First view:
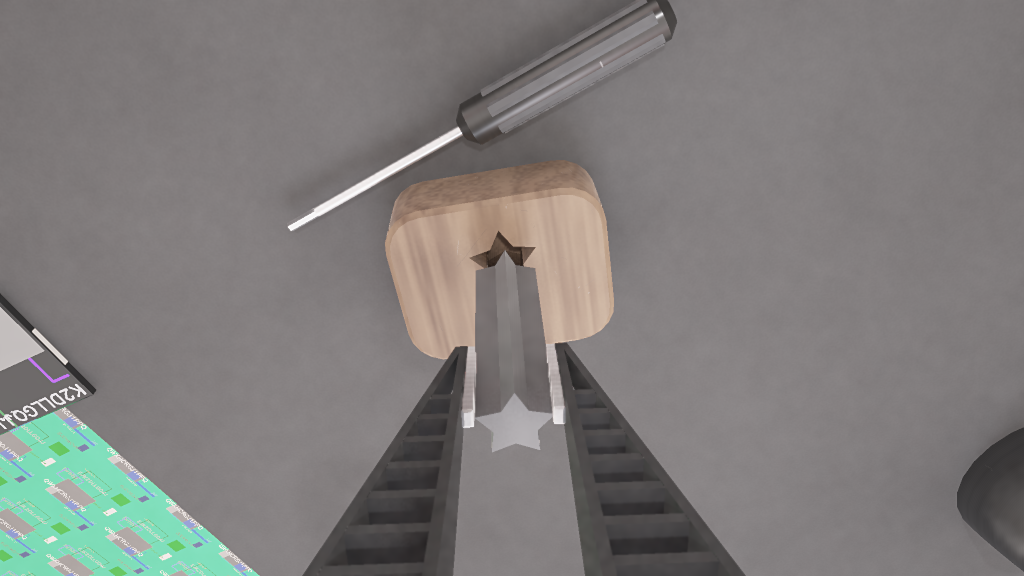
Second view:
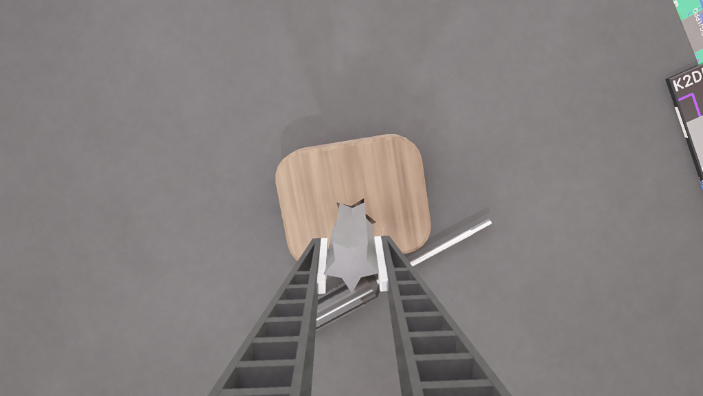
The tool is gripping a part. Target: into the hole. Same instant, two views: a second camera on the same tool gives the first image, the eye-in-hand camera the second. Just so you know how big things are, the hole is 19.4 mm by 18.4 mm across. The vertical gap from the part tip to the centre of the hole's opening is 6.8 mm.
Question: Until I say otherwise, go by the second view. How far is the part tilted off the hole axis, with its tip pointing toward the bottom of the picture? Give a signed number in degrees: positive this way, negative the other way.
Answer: 0

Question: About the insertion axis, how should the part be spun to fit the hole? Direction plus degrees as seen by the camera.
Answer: CCW 8°

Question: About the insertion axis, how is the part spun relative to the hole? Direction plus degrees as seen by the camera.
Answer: CW 8°

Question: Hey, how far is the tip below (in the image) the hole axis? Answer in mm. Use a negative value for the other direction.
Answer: -1

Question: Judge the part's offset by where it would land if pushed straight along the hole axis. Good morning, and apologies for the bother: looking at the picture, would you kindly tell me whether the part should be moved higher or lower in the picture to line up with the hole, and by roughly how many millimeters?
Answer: Lower, by 1 mm

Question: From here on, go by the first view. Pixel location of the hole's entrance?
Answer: [504, 262]

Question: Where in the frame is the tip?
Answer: [505, 277]

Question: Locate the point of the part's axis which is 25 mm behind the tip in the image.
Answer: [508, 327]

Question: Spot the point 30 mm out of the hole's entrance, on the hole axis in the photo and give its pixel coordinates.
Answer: [508, 319]

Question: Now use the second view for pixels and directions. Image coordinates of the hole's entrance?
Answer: [353, 218]

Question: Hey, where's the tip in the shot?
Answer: [352, 219]

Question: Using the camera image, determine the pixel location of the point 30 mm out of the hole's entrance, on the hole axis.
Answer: [352, 236]

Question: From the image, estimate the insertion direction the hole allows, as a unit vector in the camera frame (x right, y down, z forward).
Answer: [0.01, -0.18, 0.98]

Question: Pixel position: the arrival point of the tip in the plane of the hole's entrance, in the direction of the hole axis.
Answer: [352, 215]

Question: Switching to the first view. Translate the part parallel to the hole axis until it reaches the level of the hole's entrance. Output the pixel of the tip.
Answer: [504, 265]
